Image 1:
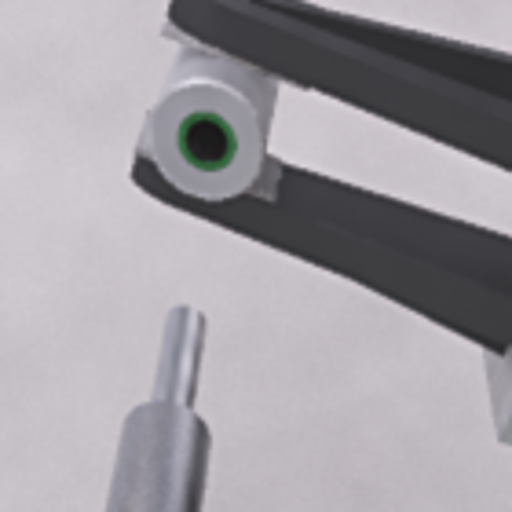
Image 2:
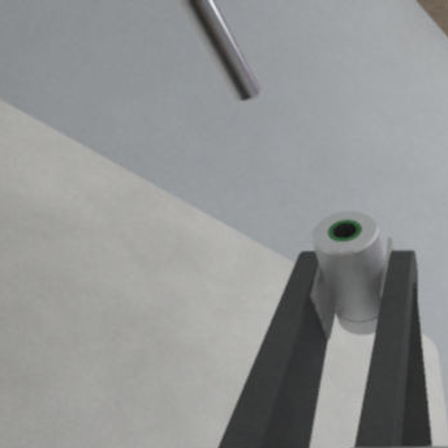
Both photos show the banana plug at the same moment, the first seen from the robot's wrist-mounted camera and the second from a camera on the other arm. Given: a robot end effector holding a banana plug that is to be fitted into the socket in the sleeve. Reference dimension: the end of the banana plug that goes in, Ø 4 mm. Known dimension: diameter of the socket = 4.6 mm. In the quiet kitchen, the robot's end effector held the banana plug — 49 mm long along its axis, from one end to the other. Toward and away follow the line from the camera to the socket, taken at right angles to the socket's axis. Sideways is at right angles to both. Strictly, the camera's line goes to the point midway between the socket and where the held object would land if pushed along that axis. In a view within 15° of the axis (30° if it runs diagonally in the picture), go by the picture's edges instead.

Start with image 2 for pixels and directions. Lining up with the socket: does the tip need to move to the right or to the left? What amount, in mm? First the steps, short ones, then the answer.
Tip at [249, 96], socket at [344, 230]
Gap along the axis ≈ 27.0 mm
Pushed straight in, it lands at [300, 240]
Its miss has a component of 45.6 px to the left
Scale that way ≈ 5.58 px/mm
Offset = 45.6 / 5.58 = 8.2 mm
Answer: right, 8.2 mm
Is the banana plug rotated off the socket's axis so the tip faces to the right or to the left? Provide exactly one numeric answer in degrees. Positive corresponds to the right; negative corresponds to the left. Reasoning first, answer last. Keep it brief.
Tip at [249, 96]
10 mm back along its center line: [208, 23]
If it were straight, that would be at [222, 20]
The difference has a component of 14.2 px to the left
At about 8.35 px/mm, that's 14.2 / 8.35 = 1.7 mm
Its back end leans asin(1.7 / 10) = 10° that way, so its tip points to the right
Answer: +10
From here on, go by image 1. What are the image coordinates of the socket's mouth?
[207, 141]
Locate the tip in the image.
[186, 319]
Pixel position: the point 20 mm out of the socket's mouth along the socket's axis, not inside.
[186, 208]
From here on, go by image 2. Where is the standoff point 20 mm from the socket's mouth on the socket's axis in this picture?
[319, 132]
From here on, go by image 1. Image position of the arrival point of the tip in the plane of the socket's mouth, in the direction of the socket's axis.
[213, 217]
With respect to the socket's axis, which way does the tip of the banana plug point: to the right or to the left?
left
